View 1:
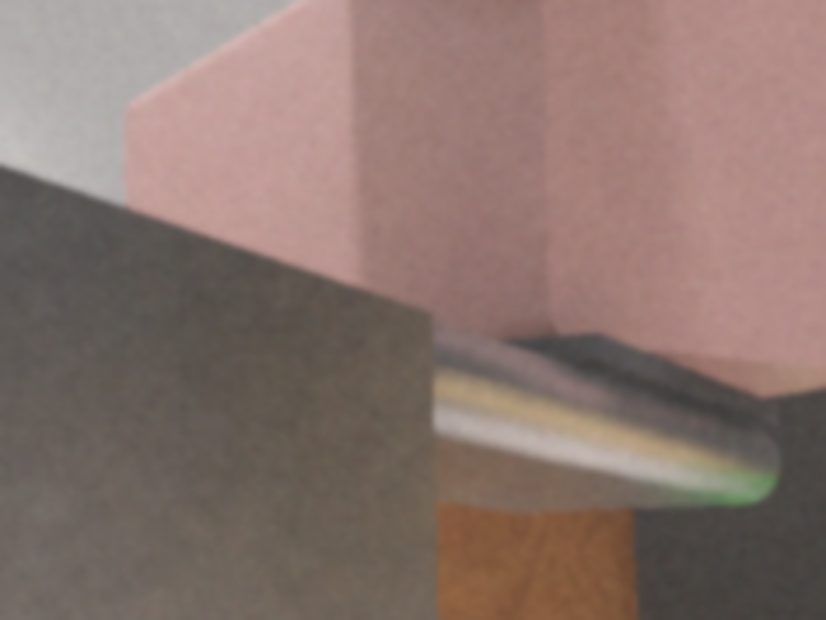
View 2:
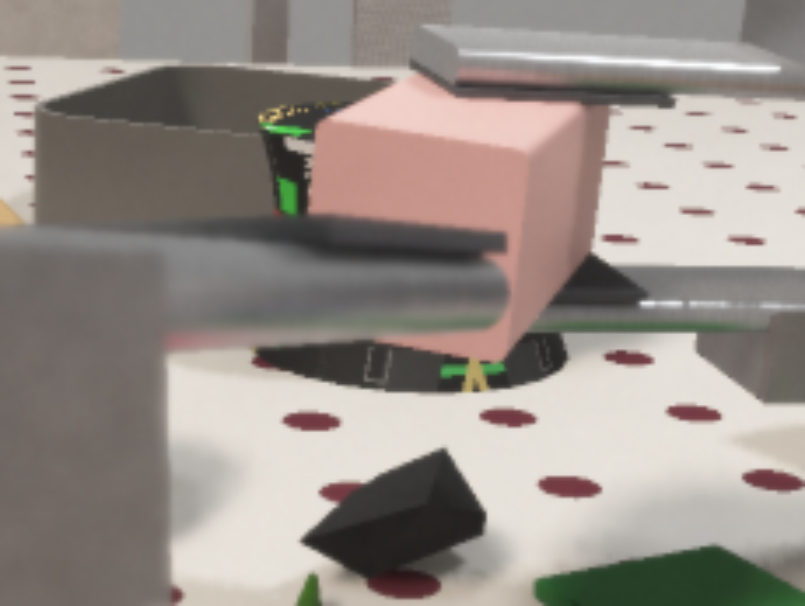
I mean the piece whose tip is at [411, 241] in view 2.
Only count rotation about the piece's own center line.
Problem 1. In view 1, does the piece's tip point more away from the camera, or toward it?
Away
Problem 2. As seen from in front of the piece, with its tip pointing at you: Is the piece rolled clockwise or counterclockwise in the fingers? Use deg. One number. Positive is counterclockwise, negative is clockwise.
0
